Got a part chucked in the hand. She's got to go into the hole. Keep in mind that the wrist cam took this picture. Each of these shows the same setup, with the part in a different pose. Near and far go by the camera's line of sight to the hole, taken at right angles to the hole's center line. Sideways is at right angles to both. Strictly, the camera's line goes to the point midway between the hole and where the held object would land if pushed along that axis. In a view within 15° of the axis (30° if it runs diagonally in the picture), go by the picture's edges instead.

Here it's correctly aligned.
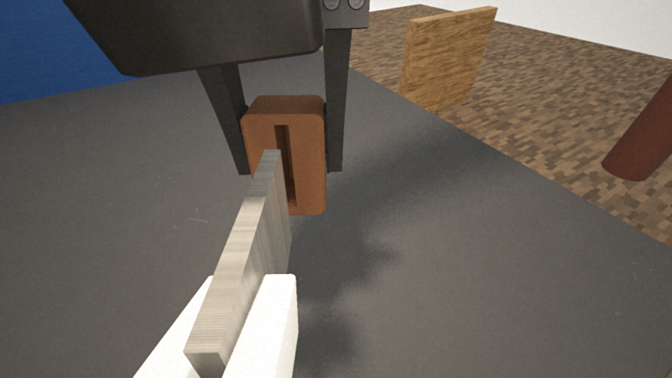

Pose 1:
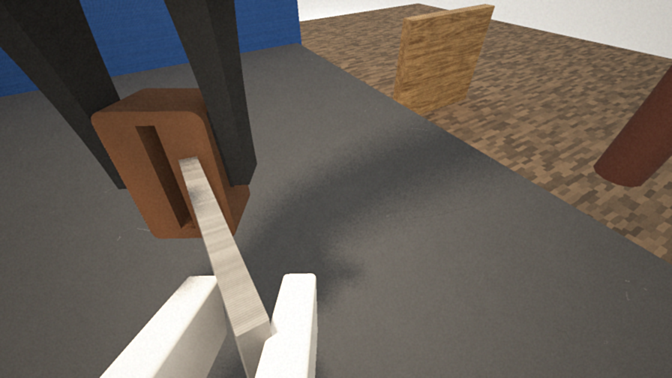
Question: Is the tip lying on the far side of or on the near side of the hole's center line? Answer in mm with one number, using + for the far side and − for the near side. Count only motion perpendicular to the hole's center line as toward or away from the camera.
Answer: 1.8

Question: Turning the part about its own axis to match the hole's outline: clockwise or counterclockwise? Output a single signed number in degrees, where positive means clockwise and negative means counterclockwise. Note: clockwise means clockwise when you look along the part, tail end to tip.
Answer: -3

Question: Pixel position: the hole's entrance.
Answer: (169, 184)

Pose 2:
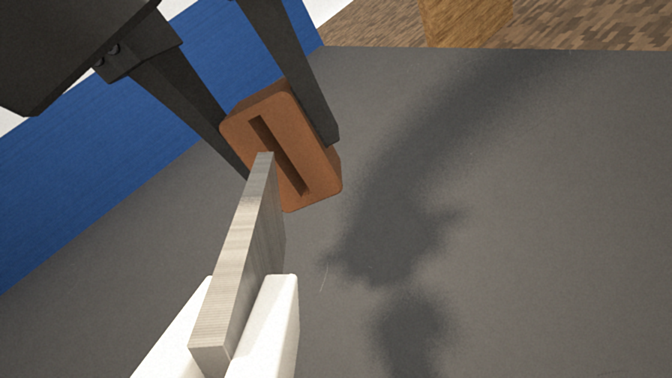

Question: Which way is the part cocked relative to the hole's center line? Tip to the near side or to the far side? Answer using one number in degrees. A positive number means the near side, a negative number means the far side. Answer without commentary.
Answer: -2

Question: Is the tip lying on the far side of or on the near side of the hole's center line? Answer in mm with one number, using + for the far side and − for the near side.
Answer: 7.5

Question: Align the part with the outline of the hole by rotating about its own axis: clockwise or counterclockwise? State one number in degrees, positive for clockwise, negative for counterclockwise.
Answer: -26

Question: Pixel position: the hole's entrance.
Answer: (282, 160)
